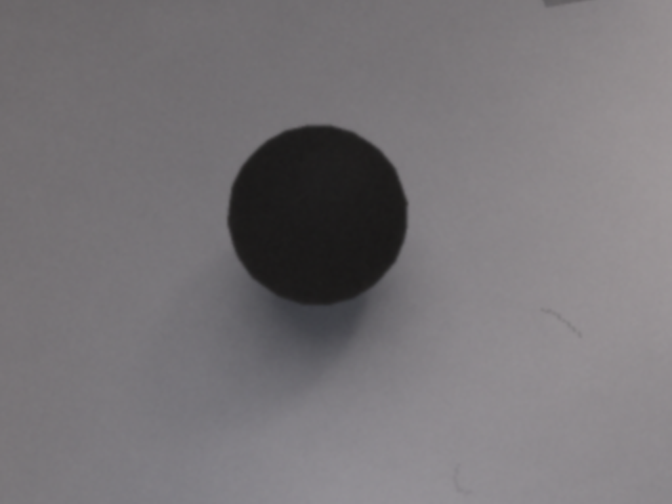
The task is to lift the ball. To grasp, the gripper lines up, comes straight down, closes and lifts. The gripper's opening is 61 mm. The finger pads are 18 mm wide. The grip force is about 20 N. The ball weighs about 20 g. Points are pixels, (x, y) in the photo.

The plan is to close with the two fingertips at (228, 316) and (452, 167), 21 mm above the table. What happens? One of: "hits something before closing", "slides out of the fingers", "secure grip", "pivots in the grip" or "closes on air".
secure grip
